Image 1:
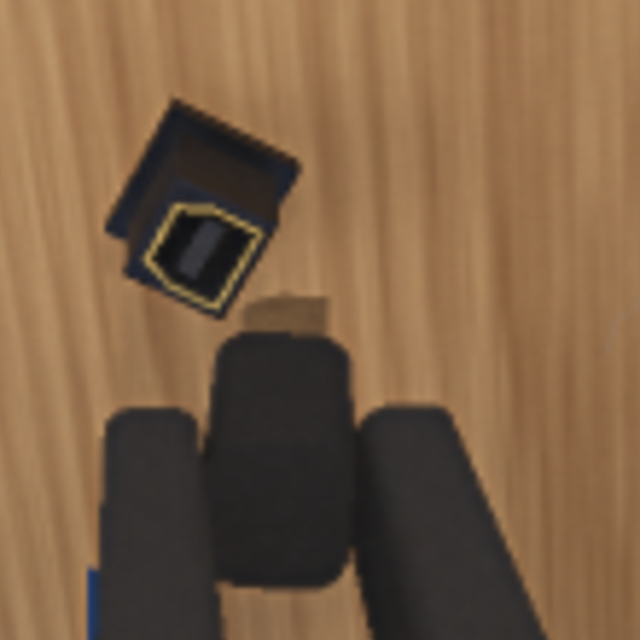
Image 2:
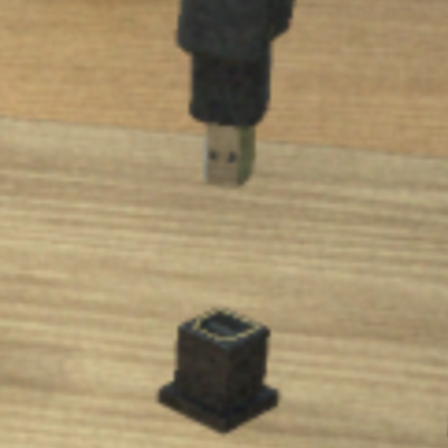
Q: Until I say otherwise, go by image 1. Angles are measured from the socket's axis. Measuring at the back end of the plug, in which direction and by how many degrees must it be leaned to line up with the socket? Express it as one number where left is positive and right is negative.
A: -2.8°

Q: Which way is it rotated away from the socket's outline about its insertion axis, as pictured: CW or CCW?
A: CCW

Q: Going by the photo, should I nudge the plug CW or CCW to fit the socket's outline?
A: Nudge it 26.1° CW.

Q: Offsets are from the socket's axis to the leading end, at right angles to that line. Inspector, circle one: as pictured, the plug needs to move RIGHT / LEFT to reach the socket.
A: Left

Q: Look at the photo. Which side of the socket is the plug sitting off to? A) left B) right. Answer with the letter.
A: B

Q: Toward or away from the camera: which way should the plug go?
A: Away from the camera

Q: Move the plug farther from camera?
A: Yes
